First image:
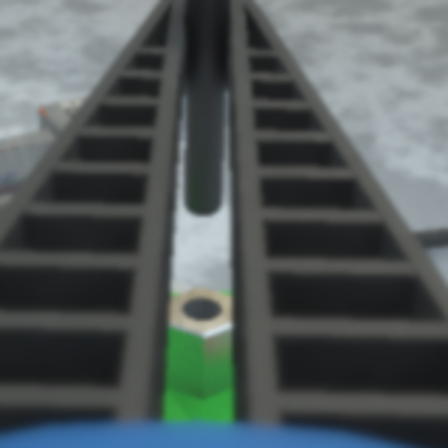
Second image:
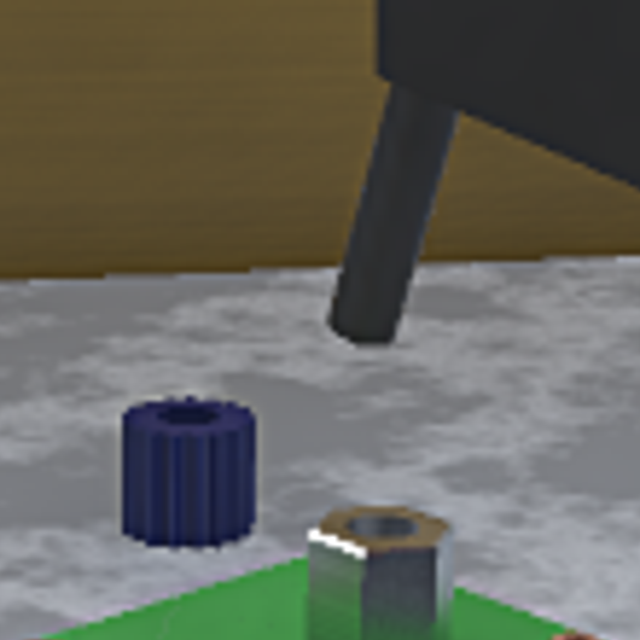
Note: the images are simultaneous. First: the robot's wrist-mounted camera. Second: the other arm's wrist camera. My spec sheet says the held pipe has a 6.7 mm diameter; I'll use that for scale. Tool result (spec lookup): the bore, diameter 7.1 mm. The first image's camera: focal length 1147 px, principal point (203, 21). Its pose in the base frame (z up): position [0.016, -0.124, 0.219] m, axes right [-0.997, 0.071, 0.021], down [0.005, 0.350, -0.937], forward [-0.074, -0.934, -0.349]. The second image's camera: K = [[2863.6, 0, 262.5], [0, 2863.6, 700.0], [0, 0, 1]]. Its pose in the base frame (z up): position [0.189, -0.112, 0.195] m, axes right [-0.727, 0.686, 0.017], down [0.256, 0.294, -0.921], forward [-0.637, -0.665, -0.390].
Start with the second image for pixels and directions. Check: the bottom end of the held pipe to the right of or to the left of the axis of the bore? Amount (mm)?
Left, 3 mm
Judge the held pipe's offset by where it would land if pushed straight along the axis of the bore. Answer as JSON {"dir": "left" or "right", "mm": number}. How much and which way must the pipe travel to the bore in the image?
{"dir": "right", "mm": 3}
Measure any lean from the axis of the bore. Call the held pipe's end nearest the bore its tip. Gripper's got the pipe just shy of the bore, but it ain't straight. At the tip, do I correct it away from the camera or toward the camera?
Toward
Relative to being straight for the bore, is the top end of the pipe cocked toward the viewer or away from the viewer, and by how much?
Toward the viewer, 14.1°
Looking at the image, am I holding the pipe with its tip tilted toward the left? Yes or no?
Yes
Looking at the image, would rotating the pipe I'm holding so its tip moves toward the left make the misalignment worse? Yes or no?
Yes
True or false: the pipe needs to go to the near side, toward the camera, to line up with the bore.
True
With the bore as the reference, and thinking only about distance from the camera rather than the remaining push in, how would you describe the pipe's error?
Further from the camera than the target
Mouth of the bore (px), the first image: (202, 309)
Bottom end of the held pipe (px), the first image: (203, 202)
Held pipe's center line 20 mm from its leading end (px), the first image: (205, 116)
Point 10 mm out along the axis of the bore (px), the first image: (203, 259)
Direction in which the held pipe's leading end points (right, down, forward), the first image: [-0.02, 0.78, 0.63]
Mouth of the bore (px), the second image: (382, 526)
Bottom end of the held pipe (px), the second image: (361, 327)
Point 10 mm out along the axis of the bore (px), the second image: (386, 426)
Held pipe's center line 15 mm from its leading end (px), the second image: (400, 187)
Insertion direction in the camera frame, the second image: [-0.02, 0.92, 0.39]
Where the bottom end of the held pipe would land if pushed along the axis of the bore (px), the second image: (355, 516)
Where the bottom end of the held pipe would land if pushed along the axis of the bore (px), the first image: (200, 296)
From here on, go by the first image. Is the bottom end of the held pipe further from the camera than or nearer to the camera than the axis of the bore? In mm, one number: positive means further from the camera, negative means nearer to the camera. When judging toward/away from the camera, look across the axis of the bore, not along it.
4
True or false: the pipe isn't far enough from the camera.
False
